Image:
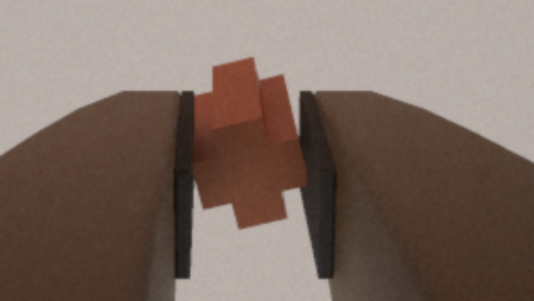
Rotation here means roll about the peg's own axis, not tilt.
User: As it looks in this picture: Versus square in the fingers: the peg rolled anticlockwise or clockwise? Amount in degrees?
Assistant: anticlockwise, 14 deg
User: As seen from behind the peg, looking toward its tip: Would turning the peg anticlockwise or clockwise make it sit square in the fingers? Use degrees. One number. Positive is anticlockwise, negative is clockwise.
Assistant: -14
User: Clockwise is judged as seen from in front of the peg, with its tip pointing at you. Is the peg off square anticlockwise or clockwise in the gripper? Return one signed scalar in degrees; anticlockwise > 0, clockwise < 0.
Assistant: -14
